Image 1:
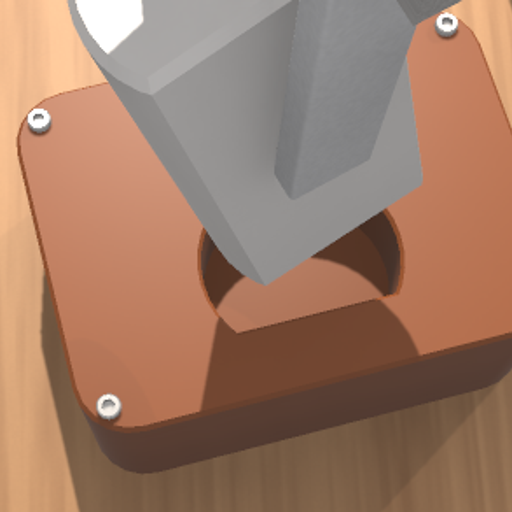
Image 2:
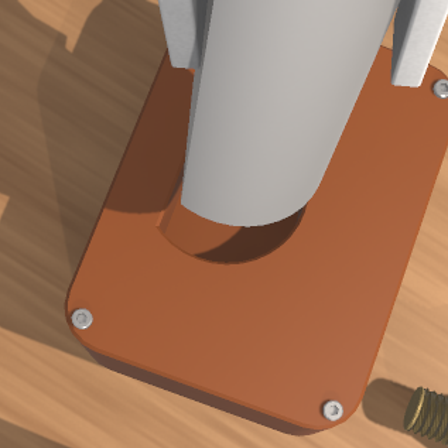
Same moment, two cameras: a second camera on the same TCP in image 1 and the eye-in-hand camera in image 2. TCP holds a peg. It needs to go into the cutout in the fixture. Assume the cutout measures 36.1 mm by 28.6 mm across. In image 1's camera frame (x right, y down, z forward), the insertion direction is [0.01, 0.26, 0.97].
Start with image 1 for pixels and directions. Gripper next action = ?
Swing the peg's rear end 13° right and 5° away from the camera, pivoting on its tip. Roll it 15° clockwise, as seen from its rear end. Shift the peg 1.7 mm toward the camera. Then slide it straight in.
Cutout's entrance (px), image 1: (300, 258)
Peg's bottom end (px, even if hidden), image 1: (311, 190)
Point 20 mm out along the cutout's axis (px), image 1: (309, 207)
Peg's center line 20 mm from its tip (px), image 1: (289, 130)
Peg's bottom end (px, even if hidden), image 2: (237, 151)
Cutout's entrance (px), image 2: (226, 183)
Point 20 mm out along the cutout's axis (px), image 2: (230, 149)
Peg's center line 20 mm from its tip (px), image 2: (253, 86)
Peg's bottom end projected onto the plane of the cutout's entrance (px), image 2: (231, 188)
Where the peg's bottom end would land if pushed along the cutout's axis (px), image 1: (302, 249)

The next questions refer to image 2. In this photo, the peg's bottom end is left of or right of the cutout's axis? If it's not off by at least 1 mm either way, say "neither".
Right

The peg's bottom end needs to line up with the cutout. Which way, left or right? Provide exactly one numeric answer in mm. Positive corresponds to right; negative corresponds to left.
-1.4
